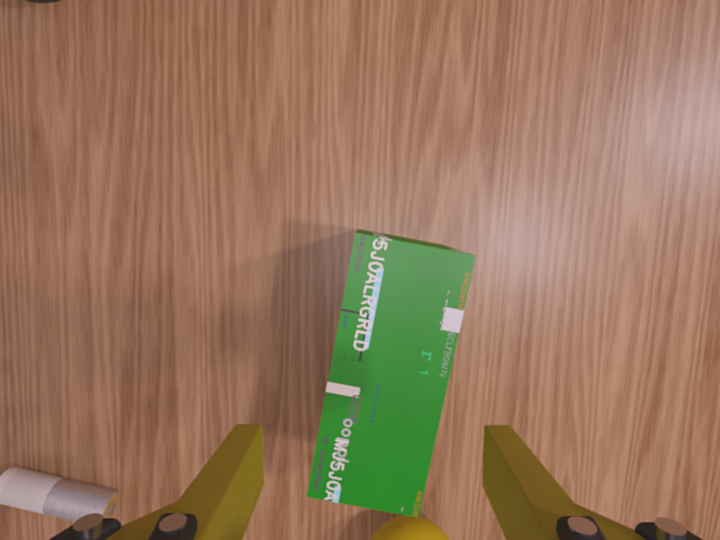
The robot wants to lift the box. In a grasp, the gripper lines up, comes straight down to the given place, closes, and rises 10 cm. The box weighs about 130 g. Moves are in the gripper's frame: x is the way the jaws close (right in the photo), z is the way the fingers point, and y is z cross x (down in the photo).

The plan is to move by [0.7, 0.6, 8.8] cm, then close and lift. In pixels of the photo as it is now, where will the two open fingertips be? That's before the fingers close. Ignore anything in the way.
[321, 367] and [448, 367]

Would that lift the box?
Yes

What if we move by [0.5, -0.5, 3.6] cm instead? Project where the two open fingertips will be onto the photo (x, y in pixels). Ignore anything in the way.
[300, 386] and [470, 387]

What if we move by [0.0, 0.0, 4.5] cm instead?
[291, 391] and [451, 392]
